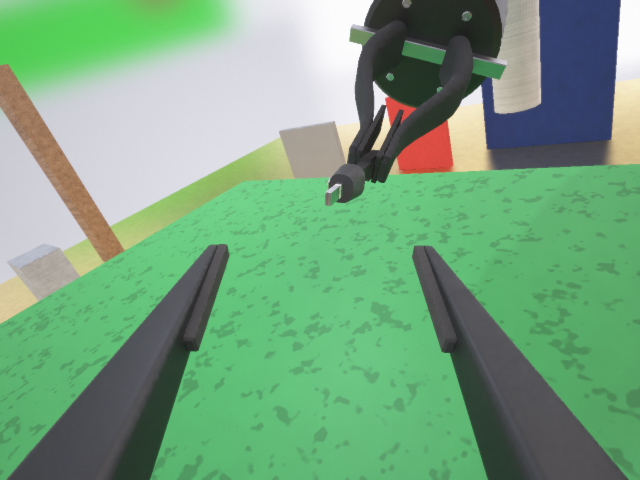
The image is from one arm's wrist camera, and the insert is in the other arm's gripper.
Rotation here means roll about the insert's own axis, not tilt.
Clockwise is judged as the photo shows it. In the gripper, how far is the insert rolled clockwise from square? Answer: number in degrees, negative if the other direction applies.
-11.0
